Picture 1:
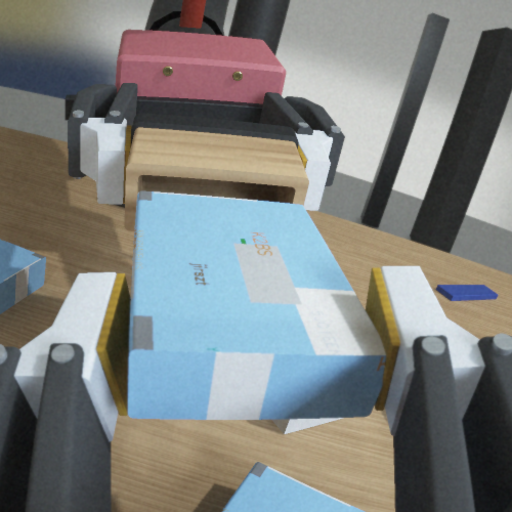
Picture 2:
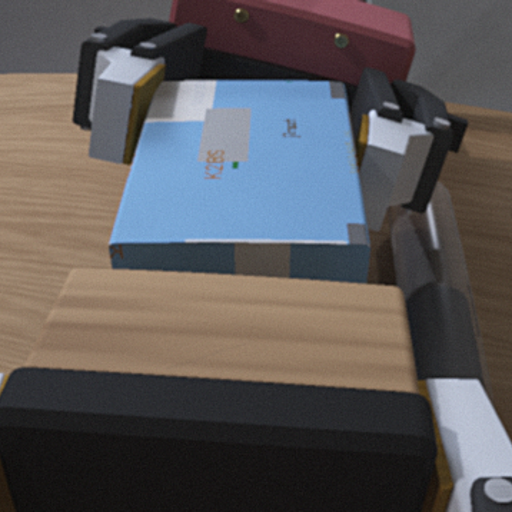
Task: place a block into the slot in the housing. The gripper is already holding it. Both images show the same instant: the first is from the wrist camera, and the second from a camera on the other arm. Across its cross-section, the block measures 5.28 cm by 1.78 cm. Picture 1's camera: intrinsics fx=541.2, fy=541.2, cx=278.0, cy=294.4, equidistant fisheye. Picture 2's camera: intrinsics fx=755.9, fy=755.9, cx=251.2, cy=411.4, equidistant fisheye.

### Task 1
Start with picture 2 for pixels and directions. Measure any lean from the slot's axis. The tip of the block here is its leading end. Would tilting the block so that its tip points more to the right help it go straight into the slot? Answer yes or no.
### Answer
no
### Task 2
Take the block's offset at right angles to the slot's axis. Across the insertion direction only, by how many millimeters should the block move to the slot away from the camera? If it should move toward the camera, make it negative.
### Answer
+3.0 mm
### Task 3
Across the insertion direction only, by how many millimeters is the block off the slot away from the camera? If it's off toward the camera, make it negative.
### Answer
-3.0 mm
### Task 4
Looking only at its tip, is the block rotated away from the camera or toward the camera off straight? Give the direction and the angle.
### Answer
Away from the camera, 8°
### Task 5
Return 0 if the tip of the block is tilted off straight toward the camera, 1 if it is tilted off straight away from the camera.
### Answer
1
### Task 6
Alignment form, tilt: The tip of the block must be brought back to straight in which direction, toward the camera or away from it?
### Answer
The tip must be brought back 8° toward the camera.
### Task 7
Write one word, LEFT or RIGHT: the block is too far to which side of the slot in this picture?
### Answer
LEFT
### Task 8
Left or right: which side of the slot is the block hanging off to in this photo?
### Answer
left
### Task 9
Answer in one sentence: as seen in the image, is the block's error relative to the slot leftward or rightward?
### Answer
Its error is leftward.
